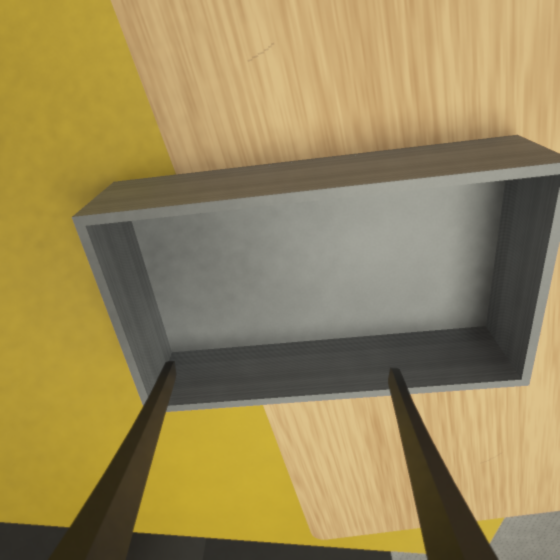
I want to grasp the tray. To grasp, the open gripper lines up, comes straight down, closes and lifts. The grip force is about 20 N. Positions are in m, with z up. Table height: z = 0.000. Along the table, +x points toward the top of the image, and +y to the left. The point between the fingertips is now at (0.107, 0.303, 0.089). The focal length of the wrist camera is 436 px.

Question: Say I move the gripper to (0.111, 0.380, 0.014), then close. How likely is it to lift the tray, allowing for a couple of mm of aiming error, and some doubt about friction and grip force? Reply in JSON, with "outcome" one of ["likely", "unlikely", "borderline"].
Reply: {"outcome": "likely"}

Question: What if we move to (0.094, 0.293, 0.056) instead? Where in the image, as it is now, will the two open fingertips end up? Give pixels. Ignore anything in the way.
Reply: (223, 336) and (393, 341)

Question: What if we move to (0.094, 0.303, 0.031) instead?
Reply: (208, 303) and (360, 307)

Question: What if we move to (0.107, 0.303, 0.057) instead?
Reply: (194, 312) and (372, 317)

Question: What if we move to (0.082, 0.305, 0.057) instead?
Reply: (195, 361) and (360, 366)

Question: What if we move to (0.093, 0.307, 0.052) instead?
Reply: (189, 332) and (356, 337)

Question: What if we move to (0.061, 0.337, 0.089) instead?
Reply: (98, 459) and (281, 465)

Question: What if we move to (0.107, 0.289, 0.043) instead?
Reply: (234, 293) and (401, 298)

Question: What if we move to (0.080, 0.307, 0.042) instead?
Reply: (198, 342) and (352, 347)
